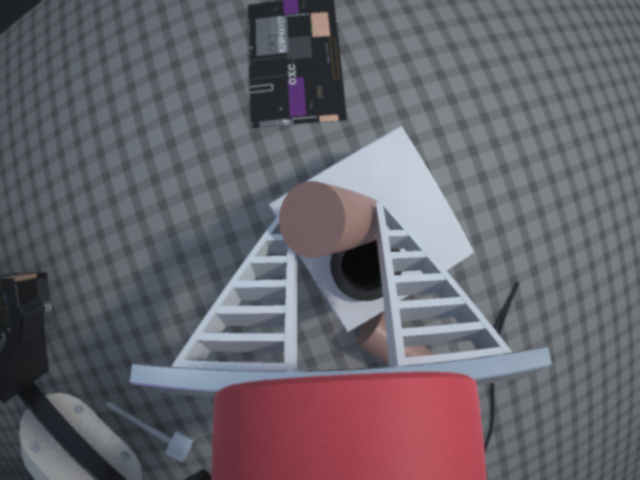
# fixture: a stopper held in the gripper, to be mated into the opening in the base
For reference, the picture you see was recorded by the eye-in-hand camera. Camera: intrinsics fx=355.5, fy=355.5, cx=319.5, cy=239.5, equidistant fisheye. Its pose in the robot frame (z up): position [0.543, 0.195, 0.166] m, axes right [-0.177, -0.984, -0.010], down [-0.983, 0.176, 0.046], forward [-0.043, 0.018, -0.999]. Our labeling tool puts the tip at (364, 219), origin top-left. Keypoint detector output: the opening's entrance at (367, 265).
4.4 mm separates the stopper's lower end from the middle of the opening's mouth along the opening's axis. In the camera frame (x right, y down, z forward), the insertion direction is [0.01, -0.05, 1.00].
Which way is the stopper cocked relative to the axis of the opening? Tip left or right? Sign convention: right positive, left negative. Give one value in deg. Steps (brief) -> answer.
Tip at (364, 219)
30 mm back along its center line: (328, 219)
If it were straight, that would be at (375, 218)
The difference has a component of 46.1 px left
At about 3.22 px/mm, that's 46.1 / 3.22 = 14.3 mm
Its back end leans asin(14.3 / 30) = 28° that way, so its tip points right
So: +28
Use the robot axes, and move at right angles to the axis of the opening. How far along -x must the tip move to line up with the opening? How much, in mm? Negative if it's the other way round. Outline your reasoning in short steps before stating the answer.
Move right ≈ 1.8 mm, along [-0.18, -0.98, 0.00]
Move down in the image ≈ 18.6 mm, along [-0.98, 0.18, 0.00]
x: 1.8 × -0.18 + 18.6 × -0.98 = -18.6 mm
So: +18.6
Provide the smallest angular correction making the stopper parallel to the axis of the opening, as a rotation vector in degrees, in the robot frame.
[28, -4, 0]
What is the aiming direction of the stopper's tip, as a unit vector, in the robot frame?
[-0.07, -0.47, -0.88]
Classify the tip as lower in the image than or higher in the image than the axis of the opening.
higher
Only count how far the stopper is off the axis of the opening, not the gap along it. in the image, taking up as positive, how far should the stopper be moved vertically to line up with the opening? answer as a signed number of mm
-18.6 mm
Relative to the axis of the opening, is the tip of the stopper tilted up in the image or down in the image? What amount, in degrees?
1° up
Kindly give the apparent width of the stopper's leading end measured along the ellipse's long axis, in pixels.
46
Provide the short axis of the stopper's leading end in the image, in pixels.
42
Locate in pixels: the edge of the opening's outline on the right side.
(392, 265)
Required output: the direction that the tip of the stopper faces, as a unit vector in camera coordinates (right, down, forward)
[0.49, -0.05, 0.87]
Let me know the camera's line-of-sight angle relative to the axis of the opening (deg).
10
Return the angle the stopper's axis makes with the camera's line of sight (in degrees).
22
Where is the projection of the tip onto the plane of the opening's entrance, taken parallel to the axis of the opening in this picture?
(363, 219)
